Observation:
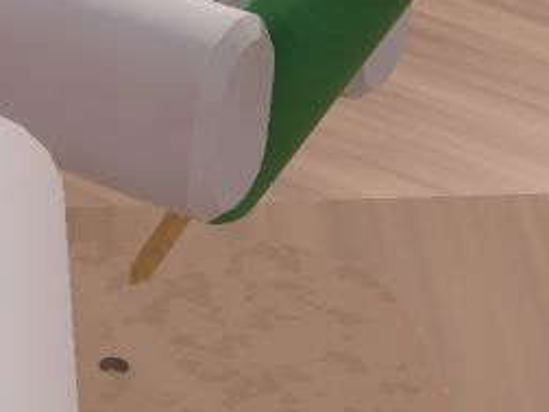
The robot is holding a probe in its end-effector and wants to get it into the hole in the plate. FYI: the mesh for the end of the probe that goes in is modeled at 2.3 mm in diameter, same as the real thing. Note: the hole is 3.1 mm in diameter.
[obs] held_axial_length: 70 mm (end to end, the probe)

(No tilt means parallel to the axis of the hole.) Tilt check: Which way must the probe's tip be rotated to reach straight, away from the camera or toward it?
The tip must be rotated 29° toward the camera.
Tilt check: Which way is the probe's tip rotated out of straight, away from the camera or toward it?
The tip is rotated 29° away from the camera.
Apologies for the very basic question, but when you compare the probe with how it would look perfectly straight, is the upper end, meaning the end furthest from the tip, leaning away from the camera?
No
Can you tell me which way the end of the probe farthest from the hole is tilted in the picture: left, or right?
Right
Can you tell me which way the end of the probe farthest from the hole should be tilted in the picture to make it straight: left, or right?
Left
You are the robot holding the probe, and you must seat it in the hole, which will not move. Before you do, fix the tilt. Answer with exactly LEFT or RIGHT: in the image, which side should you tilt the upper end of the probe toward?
LEFT
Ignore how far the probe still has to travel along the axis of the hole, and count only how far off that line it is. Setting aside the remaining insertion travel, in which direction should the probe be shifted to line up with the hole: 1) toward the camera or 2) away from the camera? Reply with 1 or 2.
1
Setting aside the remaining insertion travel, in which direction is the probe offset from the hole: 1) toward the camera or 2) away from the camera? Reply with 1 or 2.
2
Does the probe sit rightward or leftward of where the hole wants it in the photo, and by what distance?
Rightward, 1.2 mm
